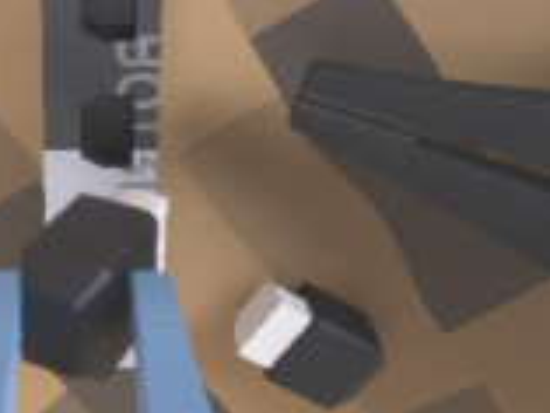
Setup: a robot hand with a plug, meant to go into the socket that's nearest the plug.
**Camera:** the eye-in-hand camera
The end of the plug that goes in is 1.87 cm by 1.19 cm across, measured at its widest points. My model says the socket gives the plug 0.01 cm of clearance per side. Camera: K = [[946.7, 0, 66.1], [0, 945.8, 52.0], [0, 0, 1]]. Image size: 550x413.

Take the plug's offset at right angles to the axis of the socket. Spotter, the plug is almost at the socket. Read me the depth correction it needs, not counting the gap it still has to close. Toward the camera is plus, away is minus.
+5 mm
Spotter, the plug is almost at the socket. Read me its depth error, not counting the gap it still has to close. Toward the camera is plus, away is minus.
-5 mm
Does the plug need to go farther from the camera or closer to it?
Closer to the camera, by 5 mm.
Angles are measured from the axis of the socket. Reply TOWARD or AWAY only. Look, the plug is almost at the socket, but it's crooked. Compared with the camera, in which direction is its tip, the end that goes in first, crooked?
AWAY
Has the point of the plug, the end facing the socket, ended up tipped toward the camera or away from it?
Away from it
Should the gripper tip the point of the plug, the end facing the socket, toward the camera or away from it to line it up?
Toward the camera
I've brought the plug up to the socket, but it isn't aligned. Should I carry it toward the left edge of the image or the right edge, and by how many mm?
The left edge, 4 mm
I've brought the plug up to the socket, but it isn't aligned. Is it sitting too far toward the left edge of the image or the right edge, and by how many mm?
The right edge, 4 mm
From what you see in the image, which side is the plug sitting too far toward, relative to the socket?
The right
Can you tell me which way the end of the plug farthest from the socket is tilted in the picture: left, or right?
Left
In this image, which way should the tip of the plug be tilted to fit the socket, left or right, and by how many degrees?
Left, 27 degrees
